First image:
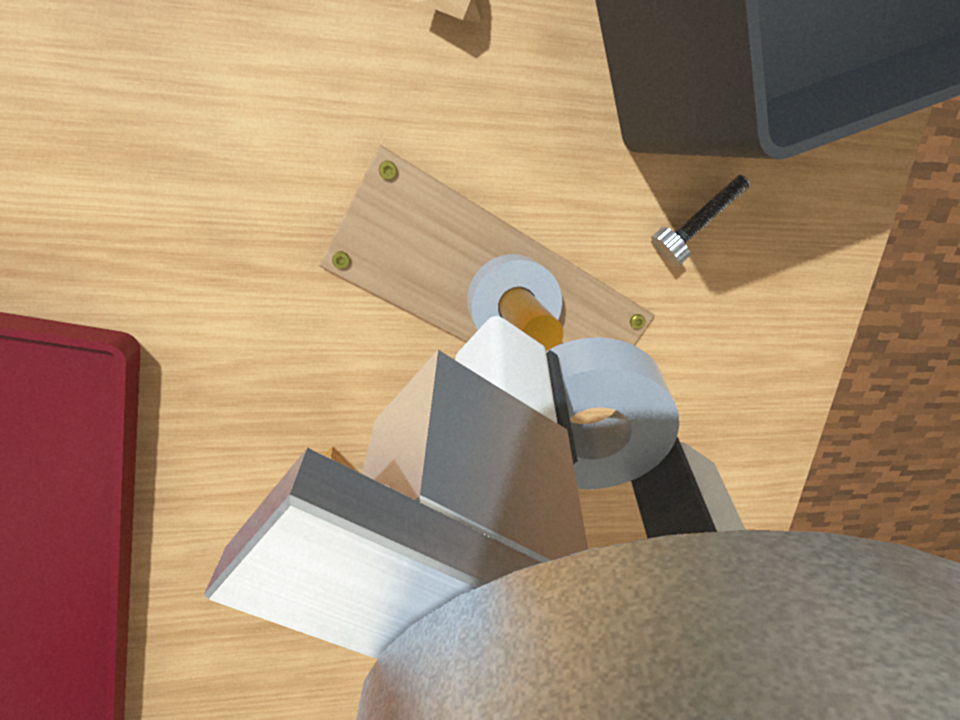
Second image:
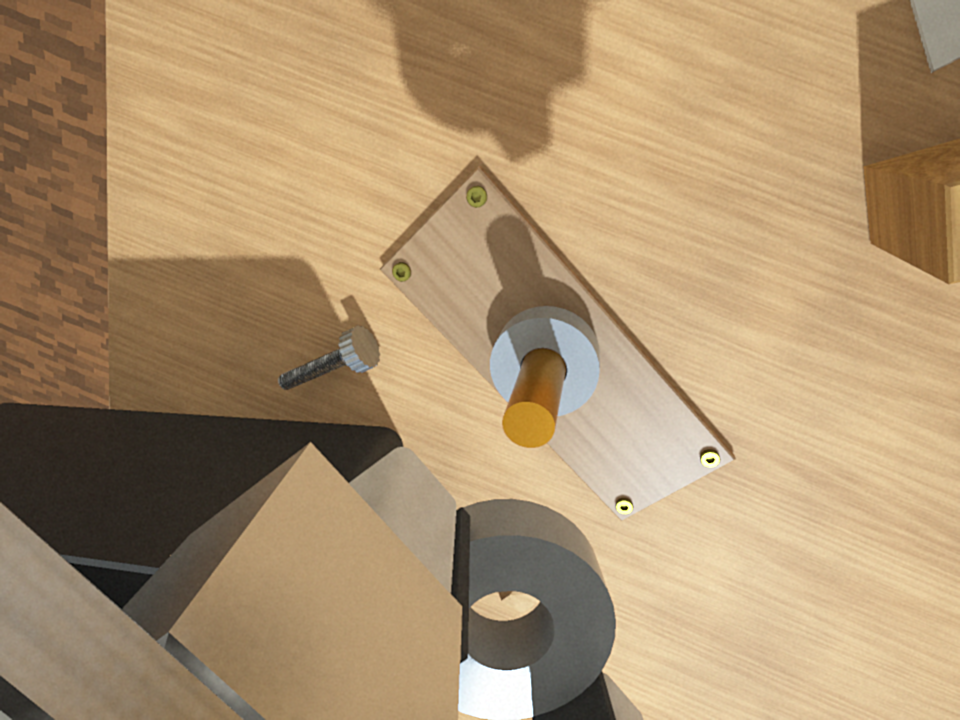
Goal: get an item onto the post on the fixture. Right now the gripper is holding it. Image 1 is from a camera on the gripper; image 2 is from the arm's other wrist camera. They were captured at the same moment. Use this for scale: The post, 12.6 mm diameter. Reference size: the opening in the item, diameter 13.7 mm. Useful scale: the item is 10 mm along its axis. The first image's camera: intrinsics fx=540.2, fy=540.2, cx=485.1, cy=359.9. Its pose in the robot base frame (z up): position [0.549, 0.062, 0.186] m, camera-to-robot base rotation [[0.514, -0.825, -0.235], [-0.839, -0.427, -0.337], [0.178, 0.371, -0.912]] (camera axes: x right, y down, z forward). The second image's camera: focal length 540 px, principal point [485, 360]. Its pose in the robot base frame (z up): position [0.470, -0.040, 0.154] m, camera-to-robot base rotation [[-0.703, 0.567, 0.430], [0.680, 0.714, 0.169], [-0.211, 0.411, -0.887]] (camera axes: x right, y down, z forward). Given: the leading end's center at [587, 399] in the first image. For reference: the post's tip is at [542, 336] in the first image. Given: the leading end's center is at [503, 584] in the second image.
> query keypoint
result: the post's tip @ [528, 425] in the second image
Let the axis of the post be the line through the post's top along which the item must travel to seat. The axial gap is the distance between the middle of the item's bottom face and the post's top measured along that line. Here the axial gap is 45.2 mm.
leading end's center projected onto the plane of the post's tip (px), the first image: [532, 330]
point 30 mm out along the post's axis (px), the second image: [505, 508]

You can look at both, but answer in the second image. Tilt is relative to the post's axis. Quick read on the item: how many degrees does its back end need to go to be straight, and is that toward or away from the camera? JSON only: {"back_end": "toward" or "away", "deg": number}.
{"back_end": "away", "deg": 13}

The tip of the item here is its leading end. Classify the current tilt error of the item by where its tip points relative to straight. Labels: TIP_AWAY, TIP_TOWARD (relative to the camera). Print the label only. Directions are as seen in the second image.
TIP_AWAY
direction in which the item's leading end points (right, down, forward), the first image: [0.00, -0.58, 0.81]

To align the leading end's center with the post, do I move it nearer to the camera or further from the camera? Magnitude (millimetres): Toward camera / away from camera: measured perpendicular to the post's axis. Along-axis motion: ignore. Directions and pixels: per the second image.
2.2 mm nearer

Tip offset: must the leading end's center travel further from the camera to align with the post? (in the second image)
no
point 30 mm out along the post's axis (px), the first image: [577, 378]
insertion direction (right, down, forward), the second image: [0.21, -0.41, 0.89]
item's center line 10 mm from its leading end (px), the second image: [507, 629]
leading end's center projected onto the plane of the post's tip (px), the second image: [538, 436]

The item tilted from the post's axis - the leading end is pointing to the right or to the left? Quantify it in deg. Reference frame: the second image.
11° left

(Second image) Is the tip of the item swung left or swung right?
It's swung left.

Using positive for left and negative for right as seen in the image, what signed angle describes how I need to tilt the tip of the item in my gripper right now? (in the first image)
10°

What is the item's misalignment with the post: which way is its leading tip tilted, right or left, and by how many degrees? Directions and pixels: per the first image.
Right, 10 degrees
